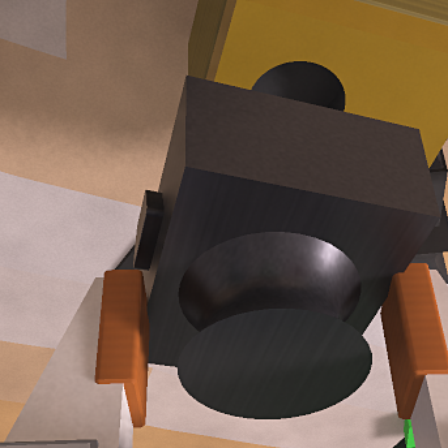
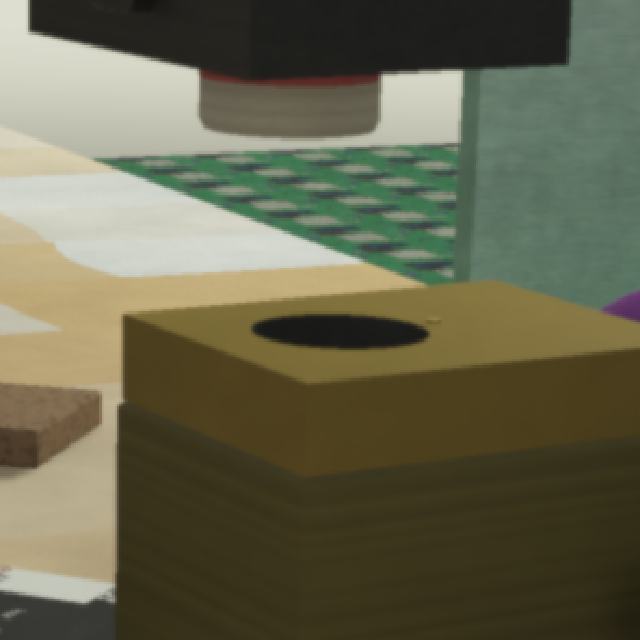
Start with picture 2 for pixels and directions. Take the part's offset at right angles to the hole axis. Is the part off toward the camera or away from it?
toward
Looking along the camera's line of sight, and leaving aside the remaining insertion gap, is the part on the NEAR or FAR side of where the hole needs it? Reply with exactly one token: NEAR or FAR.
NEAR
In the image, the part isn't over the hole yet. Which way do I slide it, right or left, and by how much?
Right, 7 mm
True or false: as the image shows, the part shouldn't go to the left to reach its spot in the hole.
True
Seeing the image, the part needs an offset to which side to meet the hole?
The right
